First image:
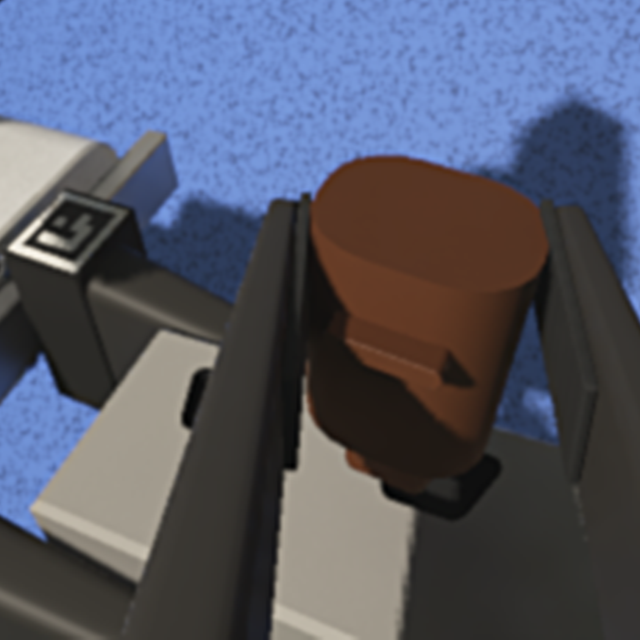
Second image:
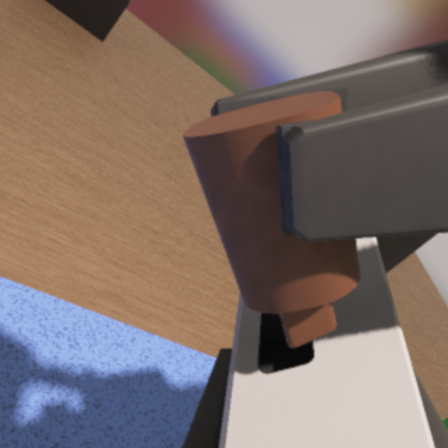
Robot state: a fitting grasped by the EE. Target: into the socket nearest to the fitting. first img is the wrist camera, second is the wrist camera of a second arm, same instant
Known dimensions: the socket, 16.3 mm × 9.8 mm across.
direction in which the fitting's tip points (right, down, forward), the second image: [0.23, 0.91, 0.35]
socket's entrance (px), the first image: (432, 474)
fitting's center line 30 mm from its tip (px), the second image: (268, 144)
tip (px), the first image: (391, 456)

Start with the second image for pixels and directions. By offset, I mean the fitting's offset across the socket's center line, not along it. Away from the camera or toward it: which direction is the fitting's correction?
Away from the camera.

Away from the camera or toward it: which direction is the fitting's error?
Toward the camera.

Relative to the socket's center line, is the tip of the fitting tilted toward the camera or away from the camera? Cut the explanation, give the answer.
toward

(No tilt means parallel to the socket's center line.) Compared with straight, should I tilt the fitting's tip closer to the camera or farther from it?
Farther from the camera.
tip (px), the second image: (309, 319)
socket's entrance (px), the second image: (286, 338)

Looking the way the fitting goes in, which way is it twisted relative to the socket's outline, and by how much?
Counterclockwise, 5°

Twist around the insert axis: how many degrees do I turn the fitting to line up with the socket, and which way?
5°, clockwise
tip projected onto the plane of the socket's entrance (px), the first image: (400, 494)

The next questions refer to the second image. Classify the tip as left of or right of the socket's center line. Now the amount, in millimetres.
right, 3.9 mm

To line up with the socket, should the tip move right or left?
left
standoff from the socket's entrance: 7.4 mm

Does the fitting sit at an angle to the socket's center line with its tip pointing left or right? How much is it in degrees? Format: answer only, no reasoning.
right, 14°
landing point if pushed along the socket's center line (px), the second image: (307, 350)
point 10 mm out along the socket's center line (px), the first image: (420, 423)
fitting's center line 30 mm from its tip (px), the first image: (424, 251)
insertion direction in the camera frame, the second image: [0.00, 0.84, 0.55]

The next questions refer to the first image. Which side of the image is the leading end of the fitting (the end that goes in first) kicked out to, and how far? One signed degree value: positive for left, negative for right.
18°

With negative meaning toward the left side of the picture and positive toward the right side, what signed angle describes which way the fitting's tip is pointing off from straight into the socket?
-18°
